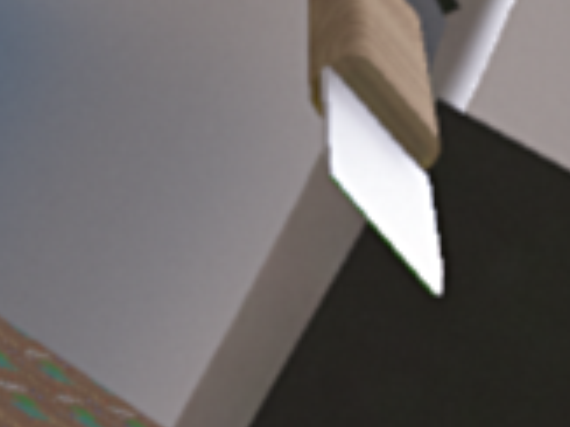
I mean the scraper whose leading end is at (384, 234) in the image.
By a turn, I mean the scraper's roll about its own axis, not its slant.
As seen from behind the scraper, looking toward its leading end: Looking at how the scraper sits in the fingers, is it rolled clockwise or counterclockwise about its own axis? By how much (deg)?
clockwise, 13°
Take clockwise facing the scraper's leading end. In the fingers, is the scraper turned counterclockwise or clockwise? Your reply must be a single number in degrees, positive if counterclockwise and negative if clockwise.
13
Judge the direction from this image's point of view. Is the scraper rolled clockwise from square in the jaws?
no
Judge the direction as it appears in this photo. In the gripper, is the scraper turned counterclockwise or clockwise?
counterclockwise
